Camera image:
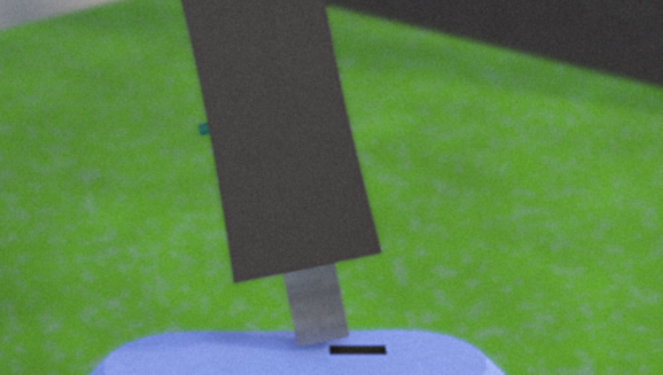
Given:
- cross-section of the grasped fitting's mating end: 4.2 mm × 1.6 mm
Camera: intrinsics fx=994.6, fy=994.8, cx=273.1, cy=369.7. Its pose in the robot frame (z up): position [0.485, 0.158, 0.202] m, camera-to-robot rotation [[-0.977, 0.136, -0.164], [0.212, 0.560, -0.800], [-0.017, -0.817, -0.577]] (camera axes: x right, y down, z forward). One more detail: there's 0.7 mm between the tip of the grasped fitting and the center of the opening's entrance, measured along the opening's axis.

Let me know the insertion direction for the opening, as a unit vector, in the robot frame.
[0.04, 0.17, -0.98]
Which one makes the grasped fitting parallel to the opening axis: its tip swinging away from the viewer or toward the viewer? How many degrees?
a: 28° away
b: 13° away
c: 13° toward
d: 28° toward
b
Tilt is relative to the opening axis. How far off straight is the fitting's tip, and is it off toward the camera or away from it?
13°, toward the camera
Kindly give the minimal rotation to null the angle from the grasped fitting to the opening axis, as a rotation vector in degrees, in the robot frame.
[-16, -8, -2]
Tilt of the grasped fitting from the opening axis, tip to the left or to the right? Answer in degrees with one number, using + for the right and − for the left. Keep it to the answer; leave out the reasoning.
12
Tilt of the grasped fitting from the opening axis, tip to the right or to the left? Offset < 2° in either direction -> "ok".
right
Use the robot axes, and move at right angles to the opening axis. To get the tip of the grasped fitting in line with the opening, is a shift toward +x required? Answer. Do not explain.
no
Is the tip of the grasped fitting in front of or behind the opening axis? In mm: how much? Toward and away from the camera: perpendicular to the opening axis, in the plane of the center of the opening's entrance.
0.3 mm behind
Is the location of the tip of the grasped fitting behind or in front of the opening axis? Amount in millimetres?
0.3 mm behind
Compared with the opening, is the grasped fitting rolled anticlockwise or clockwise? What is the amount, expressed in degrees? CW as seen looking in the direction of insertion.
0°
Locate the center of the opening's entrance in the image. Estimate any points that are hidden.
(357, 349)
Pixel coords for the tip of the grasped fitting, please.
(323, 340)
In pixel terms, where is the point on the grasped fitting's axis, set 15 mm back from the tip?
(285, 151)
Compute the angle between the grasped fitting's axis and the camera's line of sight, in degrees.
80
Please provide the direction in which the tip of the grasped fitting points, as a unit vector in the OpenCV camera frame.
[0.21, 0.96, 0.19]
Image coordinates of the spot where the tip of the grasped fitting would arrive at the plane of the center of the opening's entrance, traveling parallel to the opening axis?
(323, 347)
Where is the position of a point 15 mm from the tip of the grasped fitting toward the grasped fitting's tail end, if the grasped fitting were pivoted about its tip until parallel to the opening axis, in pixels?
(324, 151)
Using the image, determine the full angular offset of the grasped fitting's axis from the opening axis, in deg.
18
